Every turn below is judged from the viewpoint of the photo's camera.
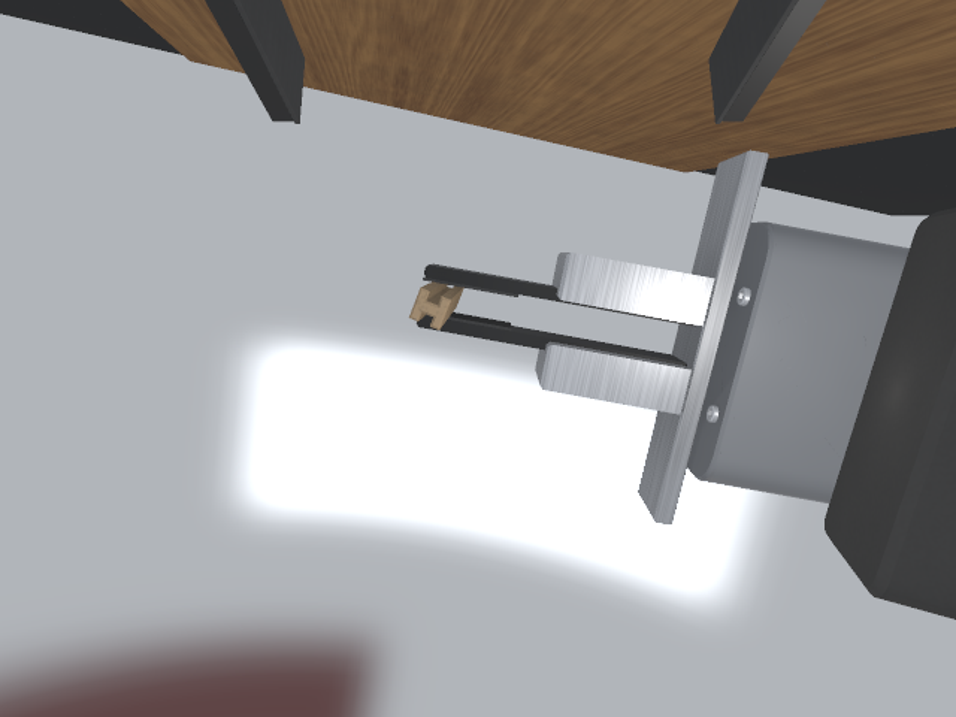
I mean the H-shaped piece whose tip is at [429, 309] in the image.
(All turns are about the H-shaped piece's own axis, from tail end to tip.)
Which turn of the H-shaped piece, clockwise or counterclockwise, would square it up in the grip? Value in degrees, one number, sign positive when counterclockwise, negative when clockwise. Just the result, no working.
12
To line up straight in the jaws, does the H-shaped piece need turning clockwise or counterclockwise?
counterclockwise
